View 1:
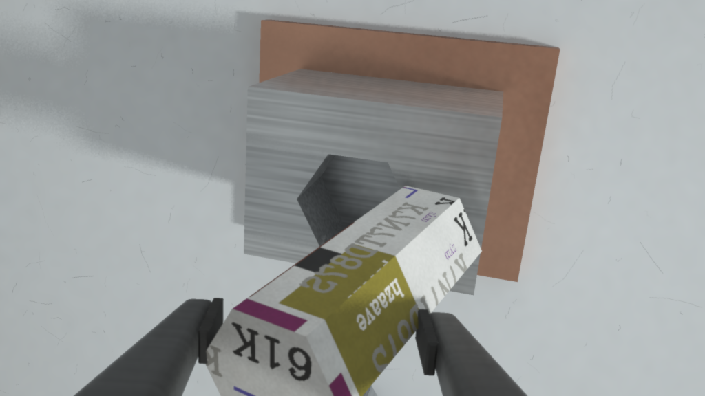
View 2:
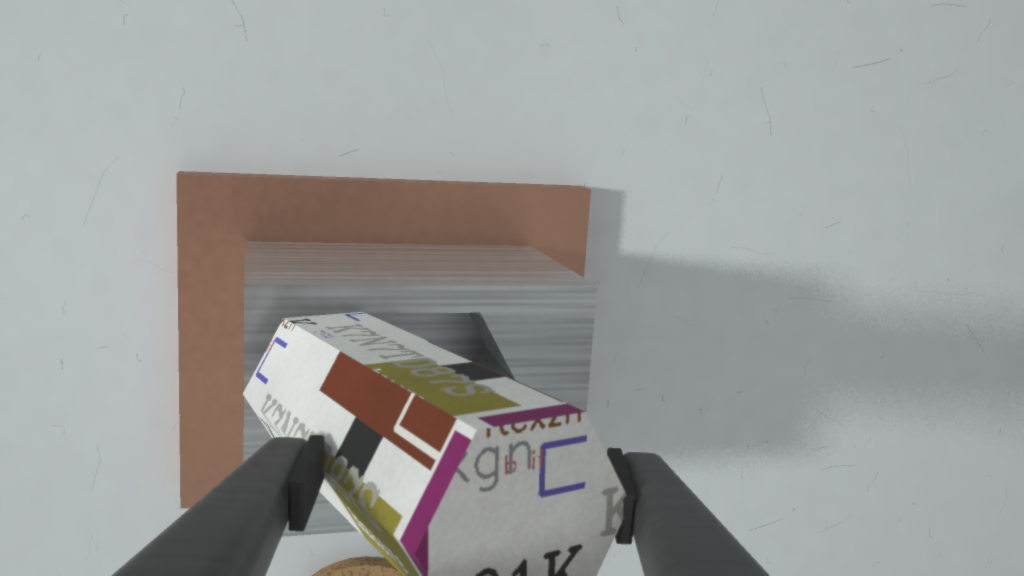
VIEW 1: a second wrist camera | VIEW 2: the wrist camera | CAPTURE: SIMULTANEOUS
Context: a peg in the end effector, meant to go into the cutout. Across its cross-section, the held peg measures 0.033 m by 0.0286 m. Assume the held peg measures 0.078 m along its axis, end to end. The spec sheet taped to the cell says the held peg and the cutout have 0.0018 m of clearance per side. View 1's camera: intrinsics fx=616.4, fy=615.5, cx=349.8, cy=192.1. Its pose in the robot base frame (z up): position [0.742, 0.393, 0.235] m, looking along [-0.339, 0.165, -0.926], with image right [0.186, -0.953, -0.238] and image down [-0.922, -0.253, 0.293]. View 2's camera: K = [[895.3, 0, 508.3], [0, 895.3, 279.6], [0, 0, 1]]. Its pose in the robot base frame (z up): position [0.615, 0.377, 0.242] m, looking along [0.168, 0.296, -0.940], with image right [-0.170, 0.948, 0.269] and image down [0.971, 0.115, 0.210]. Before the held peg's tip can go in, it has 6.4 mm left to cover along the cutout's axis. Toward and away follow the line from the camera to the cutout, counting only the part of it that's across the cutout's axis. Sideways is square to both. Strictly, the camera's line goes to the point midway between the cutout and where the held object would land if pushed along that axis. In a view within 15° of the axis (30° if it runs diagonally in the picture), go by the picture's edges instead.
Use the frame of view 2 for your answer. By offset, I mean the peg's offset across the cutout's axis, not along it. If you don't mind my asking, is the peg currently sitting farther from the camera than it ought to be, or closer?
closer
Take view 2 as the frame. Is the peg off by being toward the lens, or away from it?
Toward the lens, 12 mm.
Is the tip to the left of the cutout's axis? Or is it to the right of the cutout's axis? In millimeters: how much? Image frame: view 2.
21 mm left
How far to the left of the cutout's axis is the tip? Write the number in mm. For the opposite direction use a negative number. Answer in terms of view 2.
21
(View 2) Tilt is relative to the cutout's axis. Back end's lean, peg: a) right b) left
a
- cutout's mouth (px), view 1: (353, 208)
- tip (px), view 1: (427, 236)
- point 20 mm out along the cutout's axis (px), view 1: (336, 230)
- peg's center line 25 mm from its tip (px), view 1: (390, 271)
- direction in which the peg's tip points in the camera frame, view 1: [0.49, -0.30, 0.82]
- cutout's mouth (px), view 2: (435, 384)
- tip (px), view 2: (324, 383)
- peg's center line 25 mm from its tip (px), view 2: (372, 416)
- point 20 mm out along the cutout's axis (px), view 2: (454, 416)
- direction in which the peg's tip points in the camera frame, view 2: [-0.52, -0.14, 0.85]
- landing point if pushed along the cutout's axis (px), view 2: (322, 374)
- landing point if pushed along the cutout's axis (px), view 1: (430, 229)
